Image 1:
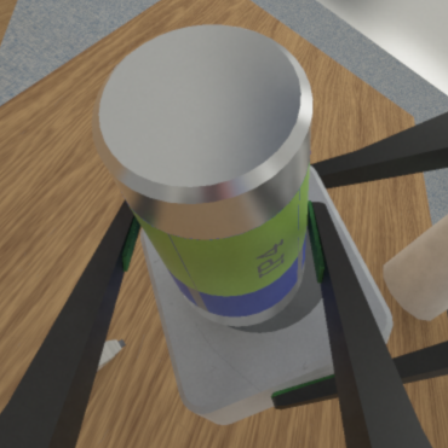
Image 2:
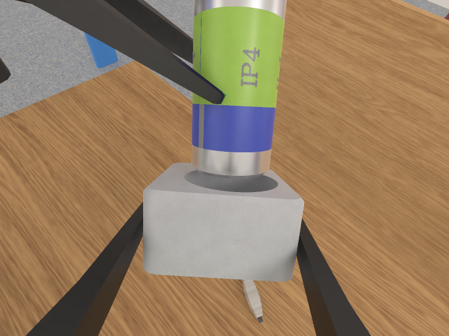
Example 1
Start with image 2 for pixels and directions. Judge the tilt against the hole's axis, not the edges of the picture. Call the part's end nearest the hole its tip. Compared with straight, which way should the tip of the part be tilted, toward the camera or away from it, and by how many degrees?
Toward the camera, 4°
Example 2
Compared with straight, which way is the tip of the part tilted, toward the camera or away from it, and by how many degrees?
Away from the camera, 4°
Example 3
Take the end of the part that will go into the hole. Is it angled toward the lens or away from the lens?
Away from the lens
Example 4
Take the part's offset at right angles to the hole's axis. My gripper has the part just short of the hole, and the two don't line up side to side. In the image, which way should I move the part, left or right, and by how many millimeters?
Right, 0.8 mm
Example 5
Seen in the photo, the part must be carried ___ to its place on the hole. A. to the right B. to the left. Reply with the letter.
A
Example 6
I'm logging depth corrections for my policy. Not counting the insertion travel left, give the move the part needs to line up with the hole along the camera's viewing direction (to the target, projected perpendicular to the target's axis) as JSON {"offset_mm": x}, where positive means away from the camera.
{"offset_mm": -6.1}
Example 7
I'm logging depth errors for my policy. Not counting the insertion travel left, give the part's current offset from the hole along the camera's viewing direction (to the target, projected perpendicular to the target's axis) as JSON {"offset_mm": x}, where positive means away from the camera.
{"offset_mm": 6.1}
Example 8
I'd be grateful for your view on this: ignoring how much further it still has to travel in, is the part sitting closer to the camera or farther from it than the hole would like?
farther
